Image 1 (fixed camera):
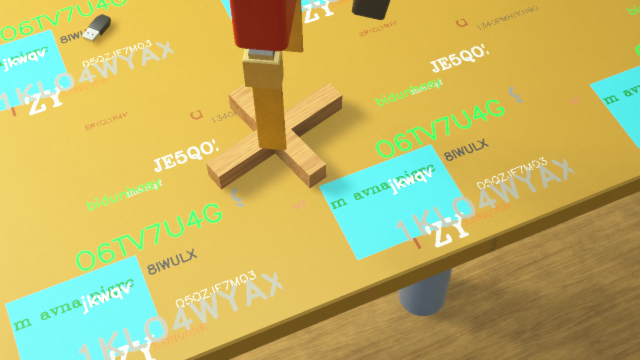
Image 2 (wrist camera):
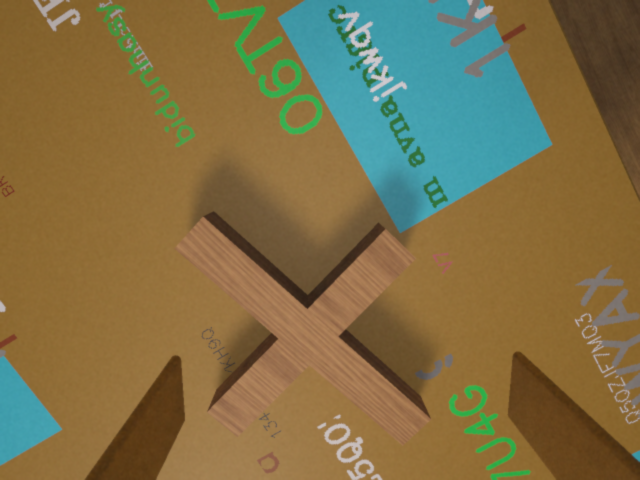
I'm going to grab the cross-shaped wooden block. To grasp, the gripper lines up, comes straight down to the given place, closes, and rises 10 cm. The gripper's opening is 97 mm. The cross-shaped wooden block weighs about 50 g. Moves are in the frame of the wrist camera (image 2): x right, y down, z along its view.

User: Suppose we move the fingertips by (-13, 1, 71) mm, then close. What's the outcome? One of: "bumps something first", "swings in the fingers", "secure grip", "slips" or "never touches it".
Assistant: secure grip

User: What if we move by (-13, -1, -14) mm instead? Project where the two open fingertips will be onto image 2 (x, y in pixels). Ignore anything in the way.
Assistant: (117, 402) and (482, 397)

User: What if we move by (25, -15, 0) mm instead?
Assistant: (268, 338) and (591, 334)
